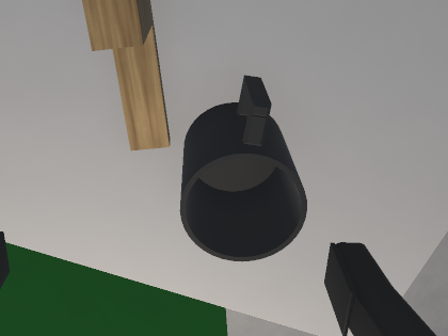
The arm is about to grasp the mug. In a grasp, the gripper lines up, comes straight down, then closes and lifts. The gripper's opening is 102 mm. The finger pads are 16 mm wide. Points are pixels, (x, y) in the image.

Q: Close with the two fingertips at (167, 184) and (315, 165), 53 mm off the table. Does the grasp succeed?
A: Yes
